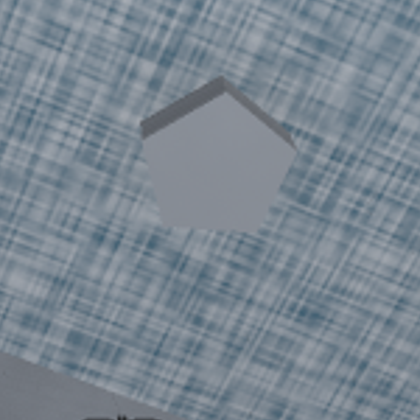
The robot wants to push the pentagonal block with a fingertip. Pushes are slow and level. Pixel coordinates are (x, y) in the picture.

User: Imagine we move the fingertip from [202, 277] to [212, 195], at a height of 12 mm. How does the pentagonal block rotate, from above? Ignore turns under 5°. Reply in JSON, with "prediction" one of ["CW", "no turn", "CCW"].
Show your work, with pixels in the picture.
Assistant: In the picture, it goes mostly up.
The center of mass is at [214, 159].
The push's line passes through the center of mass.
Pushing up, through the center of mass, slides it with almost no turn.
Answer: {"prediction": "no turn"}
